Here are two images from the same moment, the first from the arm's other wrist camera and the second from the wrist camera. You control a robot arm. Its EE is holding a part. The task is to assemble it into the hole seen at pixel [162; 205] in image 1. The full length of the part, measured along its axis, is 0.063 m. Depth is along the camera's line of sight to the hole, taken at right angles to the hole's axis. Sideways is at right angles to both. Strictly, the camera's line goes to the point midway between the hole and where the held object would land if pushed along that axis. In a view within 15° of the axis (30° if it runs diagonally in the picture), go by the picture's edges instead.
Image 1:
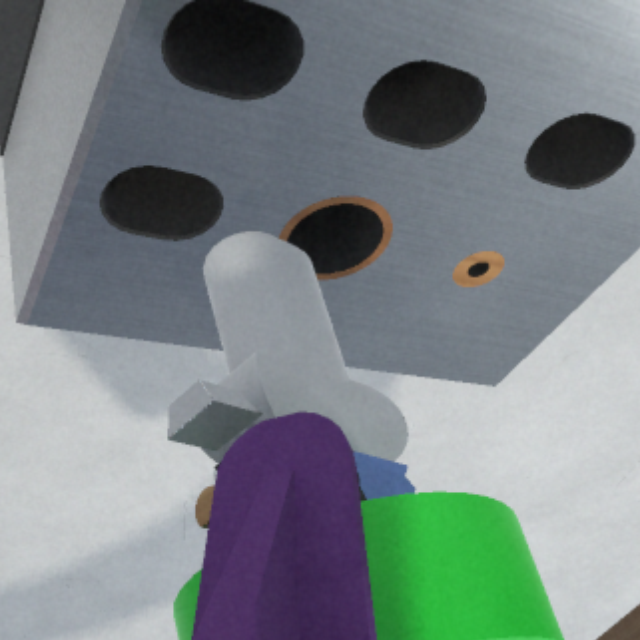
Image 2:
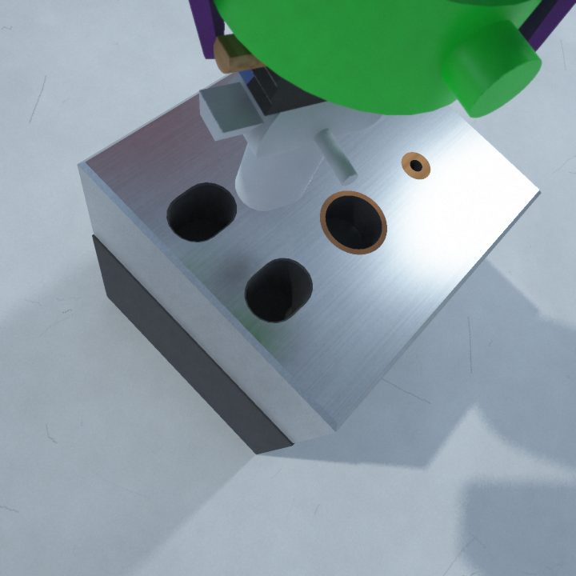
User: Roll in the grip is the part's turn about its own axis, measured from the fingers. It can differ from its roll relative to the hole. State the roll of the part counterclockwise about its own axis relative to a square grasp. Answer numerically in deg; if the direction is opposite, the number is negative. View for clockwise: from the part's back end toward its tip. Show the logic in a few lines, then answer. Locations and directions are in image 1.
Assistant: Across its tip, its midline runs from (232, 288) to (283, 240)
Square in the fingers, that would run from (220, 280) to (294, 250)
So it's rolled about 29° counterclockwise
So: +29

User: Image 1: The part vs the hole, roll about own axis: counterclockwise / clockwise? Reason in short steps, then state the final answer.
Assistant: Across its tip, its midline runs from (232, 288) to (283, 240)
Matched to the hole, that would run from (241, 291) to (273, 237)
So it's rolled about 17° clockwise
So: Clockwise

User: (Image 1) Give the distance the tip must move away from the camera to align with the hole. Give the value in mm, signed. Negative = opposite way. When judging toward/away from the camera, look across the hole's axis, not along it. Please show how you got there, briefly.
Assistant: Image 1: tip at (257, 265), hole at (162, 205)
Image 2: tip at (269, 186), hole at (279, 289)
Let g be the gap along the axis, d the offset away from image 1's camera, and s the offset to the right in image 1
s ≈ 11.9 mm
In image 1 it looks 9.6 mm out along the axis: 0.71 g + 0.7 d - 0.04 s = 9.6
In image 2 it looks -14.5 mm across the axis (right is positive): 0.96 d - 0.29 s = -14.5
Solving: g = 25.5 mm, d = -11.5 mm
So: +11.5

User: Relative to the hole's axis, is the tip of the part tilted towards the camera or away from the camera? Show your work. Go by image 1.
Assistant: Tip at (257, 265)
20 mm back along its center line: (292, 385)
If it were straight, that would be at (284, 385)
The difference has a component of 2.4 px away from the camera
At about 4.29 px/mm, that's 2.4 / 4.29 = 0.6 mm
Its back end leans asin(0.6 / 20) = 2° that way, so its tip points towards the camera
So: Towards

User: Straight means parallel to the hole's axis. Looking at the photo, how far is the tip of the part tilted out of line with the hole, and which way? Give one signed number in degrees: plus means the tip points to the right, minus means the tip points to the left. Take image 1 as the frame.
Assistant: -3°

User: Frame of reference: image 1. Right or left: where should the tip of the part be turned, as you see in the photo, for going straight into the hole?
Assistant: right
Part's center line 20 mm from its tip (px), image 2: (296, 126)
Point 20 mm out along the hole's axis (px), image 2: (299, 259)
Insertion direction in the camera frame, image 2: [-0.25, 0.35, 0.90]
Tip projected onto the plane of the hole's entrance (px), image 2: (249, 236)
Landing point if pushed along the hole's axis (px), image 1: (227, 134)

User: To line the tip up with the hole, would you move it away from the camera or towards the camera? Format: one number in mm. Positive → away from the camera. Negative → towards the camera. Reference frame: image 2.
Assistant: -9.8

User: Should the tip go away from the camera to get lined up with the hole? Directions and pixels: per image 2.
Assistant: No
